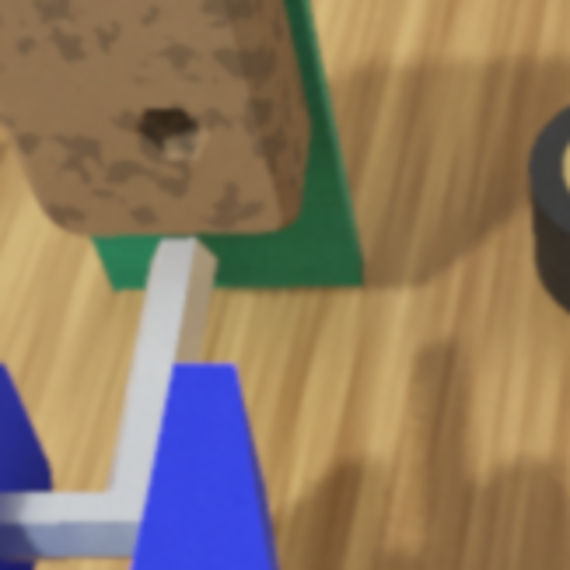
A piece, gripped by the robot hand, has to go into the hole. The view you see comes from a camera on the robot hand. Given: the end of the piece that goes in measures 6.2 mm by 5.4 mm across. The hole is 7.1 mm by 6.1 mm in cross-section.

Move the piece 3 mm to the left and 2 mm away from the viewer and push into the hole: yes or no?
No. Tilt the piece's back end 6 degrees away from the viewer, pivoting on its tip. Turn it 2 degrees anticlockwise, as seen from its back end. Then make that move, and guide it straight in.
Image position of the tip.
(185, 257)
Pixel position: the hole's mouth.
(171, 133)
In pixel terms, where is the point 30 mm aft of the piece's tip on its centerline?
(141, 495)
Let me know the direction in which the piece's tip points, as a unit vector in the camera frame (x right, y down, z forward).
[-0.01, -0.80, 0.59]
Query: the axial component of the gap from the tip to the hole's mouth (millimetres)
18 mm
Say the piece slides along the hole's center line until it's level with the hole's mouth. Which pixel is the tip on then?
(207, 125)
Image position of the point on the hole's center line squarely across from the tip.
(146, 265)
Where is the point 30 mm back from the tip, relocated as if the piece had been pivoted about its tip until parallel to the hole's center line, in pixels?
(141, 515)
